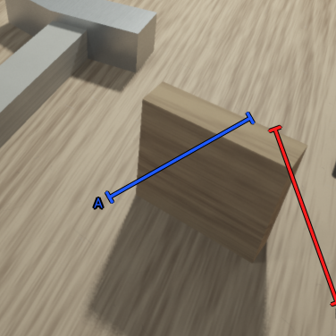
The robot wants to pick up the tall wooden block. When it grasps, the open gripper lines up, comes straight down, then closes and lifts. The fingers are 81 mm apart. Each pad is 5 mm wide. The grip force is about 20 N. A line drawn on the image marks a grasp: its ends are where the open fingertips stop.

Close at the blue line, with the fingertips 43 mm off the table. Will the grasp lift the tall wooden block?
Yes
